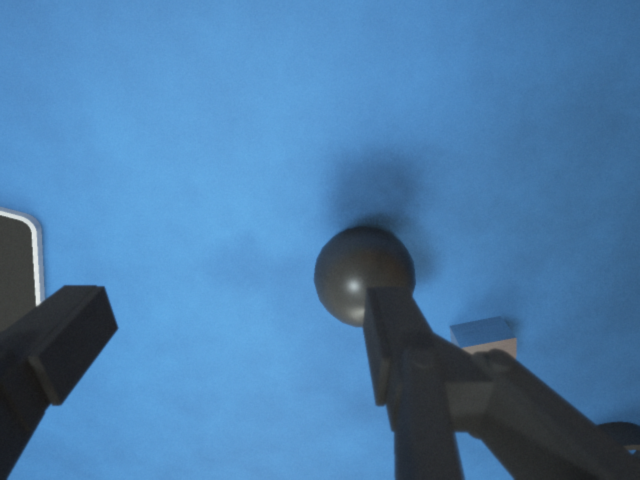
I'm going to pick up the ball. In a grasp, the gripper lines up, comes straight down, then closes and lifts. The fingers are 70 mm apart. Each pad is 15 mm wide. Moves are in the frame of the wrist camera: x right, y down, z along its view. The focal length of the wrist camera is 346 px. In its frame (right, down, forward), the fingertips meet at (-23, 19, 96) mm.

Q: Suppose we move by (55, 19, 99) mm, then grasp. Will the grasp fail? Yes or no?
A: Yes

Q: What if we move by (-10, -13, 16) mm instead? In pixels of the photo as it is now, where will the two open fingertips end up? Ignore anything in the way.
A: (110, 258) and (326, 259)

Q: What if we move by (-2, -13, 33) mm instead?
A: (162, 255) and (348, 256)

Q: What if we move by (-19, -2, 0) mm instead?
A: (42, 301) and (294, 302)

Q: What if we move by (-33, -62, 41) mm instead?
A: (91, 129) and (268, 131)

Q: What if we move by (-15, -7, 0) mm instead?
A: (59, 283) and (311, 284)

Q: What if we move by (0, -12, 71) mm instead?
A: (201, 253) and (345, 254)

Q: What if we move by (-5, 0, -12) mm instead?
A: (60, 317) and (349, 318)
